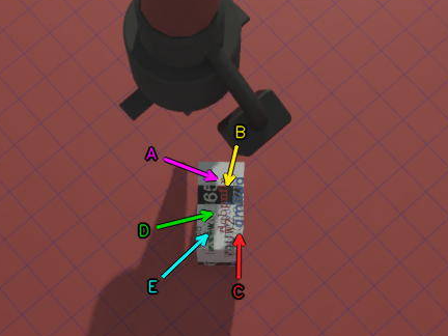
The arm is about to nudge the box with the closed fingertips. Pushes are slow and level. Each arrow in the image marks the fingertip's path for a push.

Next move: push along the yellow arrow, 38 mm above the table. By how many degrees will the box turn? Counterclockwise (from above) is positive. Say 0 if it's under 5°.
0
